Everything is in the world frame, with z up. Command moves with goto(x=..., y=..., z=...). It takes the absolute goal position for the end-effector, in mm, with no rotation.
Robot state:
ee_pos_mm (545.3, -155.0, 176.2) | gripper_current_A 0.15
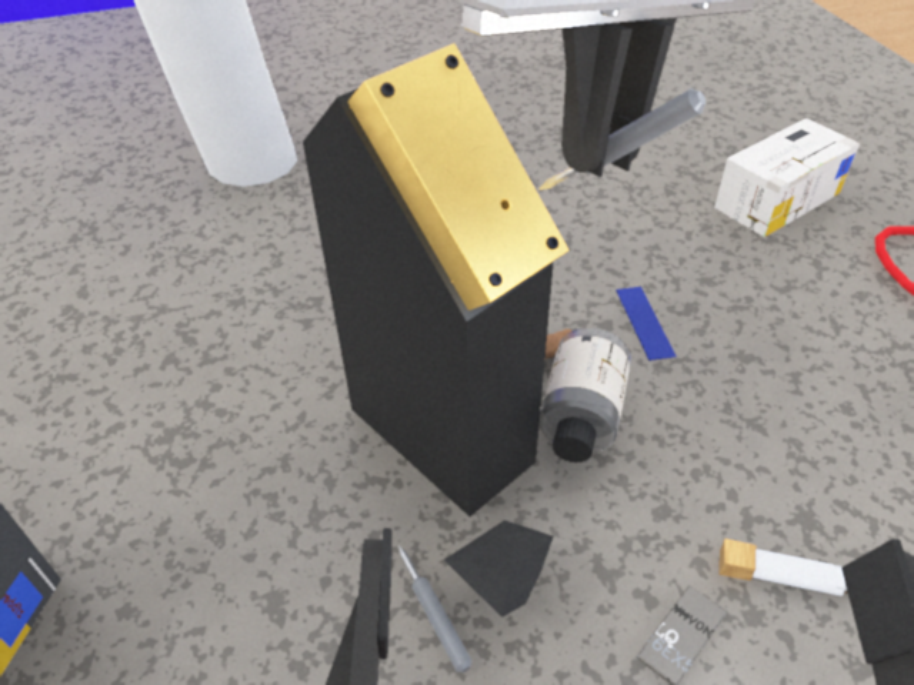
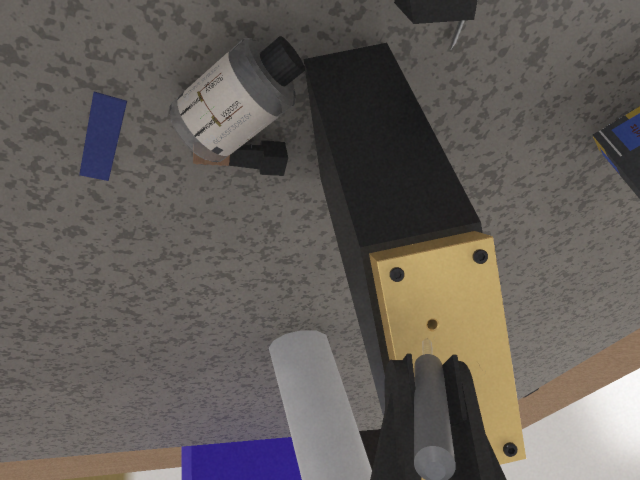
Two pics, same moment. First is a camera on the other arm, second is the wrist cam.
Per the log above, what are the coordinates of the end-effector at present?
(545.3, -155.0, 176.2)
